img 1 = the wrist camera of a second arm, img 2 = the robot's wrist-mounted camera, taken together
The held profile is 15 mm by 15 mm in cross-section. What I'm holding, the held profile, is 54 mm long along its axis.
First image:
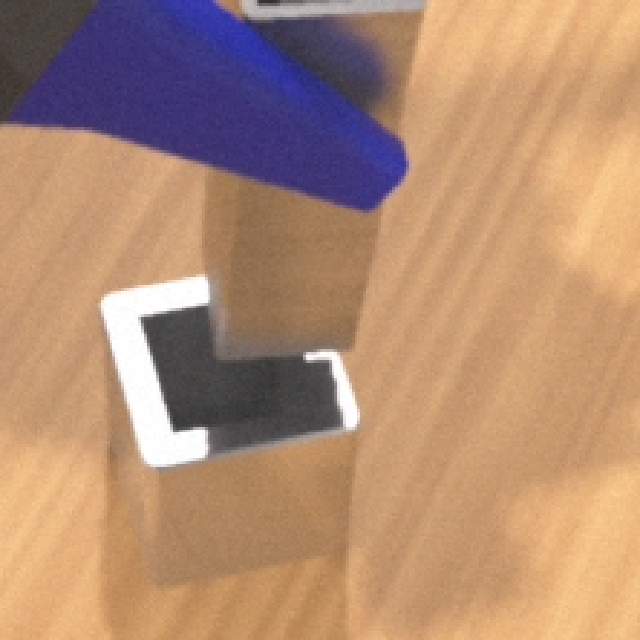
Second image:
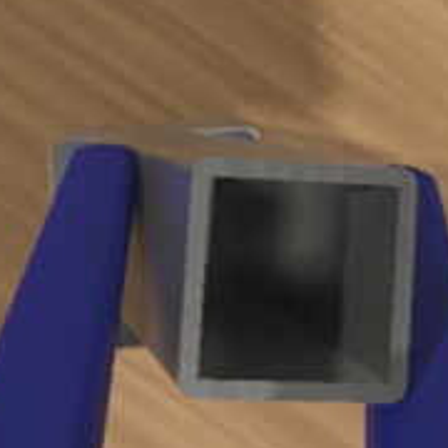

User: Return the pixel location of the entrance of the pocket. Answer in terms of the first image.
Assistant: (228, 359)
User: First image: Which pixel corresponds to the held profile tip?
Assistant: (277, 293)
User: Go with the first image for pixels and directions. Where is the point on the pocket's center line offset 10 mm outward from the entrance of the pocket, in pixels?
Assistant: (229, 300)
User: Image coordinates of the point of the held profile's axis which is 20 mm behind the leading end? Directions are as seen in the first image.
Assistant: (292, 182)
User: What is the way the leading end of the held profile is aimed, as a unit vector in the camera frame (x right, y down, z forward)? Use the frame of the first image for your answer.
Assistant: [-0.05, 0.31, 0.95]
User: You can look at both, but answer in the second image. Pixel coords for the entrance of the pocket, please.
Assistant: (160, 240)
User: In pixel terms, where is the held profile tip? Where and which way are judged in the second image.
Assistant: (155, 200)
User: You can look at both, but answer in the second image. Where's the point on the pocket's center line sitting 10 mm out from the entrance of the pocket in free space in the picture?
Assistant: (163, 253)
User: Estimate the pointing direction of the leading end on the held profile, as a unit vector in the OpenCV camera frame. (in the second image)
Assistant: [-0.20, 0.06, 0.98]
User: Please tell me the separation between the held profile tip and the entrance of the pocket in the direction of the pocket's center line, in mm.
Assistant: 8.9
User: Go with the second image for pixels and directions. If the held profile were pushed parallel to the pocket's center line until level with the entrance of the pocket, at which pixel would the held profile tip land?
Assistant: (153, 192)
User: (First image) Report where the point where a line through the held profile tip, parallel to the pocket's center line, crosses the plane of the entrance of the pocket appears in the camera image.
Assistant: (275, 346)
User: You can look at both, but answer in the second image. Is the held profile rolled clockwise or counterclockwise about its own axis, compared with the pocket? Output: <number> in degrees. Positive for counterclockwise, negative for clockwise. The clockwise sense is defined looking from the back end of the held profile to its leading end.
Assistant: -8
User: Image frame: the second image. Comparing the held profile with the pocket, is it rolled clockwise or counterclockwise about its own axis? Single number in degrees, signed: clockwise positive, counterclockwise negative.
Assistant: 8
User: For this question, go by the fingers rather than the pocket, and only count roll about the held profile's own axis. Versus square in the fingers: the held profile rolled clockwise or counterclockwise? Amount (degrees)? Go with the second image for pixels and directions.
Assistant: 0°
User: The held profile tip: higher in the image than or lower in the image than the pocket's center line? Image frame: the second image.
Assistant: higher
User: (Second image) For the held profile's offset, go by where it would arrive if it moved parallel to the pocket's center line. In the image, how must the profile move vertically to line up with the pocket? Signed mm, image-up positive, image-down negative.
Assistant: -5.4 mm
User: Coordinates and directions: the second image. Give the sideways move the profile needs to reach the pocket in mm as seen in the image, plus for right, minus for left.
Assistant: +0.8 mm
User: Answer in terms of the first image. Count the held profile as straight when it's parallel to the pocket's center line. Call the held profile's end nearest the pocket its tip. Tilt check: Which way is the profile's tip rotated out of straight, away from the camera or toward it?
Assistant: The tip is rotated 8° away from the camera.
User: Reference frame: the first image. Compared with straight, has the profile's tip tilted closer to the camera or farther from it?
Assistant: Farther from the camera.
